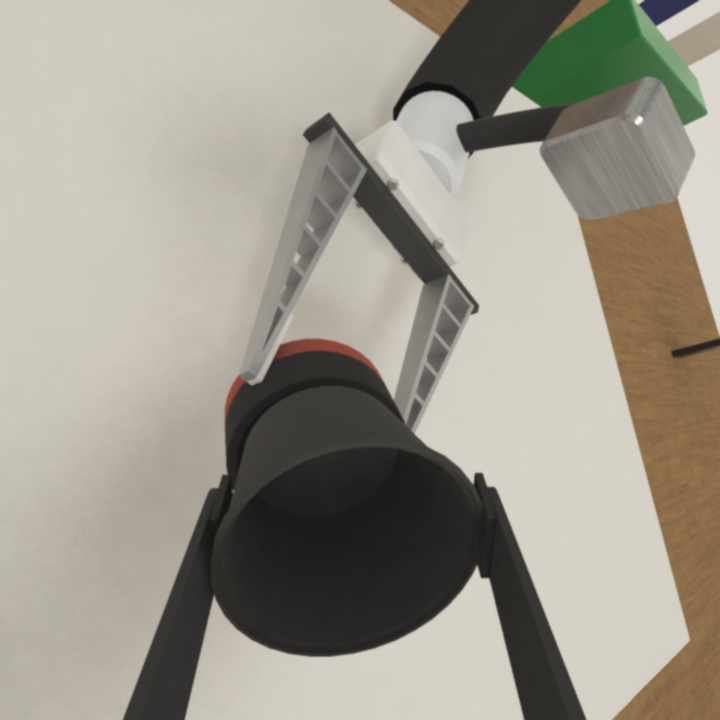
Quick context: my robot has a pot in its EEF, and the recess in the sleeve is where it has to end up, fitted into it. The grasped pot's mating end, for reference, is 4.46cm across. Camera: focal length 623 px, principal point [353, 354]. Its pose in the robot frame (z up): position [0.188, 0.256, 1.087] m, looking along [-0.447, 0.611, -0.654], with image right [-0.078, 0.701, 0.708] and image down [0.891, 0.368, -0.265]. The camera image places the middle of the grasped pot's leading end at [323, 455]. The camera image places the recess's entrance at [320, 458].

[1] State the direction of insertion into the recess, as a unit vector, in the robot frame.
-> [-0.76, 0.23, -0.60]
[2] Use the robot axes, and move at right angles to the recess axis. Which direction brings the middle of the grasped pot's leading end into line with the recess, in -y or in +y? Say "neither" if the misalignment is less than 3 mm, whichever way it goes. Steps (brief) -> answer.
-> Move right ≈ -1.2 mm, along [-0.35, 0.63, 0.69]
Move away from the camera ≈ 7.3 mm, along [0.54, 0.74, -0.40]
y: -1.2 × 0.63 + 7.3 × 0.74 = 4.6 mm
Final answer: +y
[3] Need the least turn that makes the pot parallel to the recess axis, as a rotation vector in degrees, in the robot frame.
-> [0, 0, -1]
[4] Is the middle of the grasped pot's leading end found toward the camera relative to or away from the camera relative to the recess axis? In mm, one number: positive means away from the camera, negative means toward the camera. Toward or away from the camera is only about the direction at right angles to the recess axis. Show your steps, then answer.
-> Leading end at [323, 455], recess at [320, 458]
Gap along the axis ≈ 8.9 mm
Pushed straight in, it lands at [318, 437]
Its miss has a component of 20.3 px toward the camera
Scale that way ≈ 2.77 px/mm
Offset = 20.3 / 2.77 = 7.3 mm
Final answer: -7.3
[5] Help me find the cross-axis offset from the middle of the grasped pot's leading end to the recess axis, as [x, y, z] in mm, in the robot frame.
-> [4.4, 4.7, -3.7]
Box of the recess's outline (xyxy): [236, 386, 399, 523]
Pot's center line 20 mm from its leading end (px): [337, 501]
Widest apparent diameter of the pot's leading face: 159 px
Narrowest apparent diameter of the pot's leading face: 127 px
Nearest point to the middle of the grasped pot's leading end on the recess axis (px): [325, 476]
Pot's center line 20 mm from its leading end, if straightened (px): [336, 501]
